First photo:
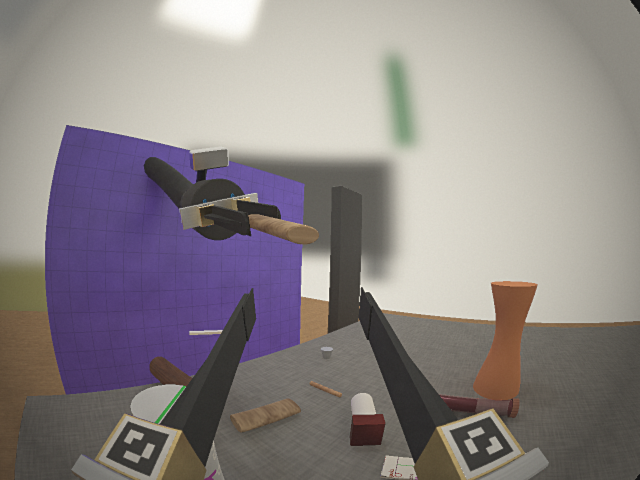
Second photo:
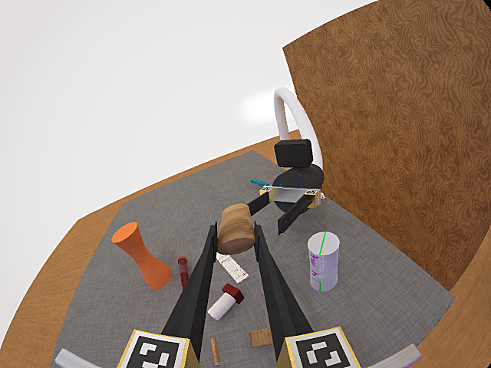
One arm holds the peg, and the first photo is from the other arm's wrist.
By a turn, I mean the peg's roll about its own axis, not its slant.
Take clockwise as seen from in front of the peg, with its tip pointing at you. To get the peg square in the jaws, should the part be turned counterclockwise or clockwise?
Counterclockwise
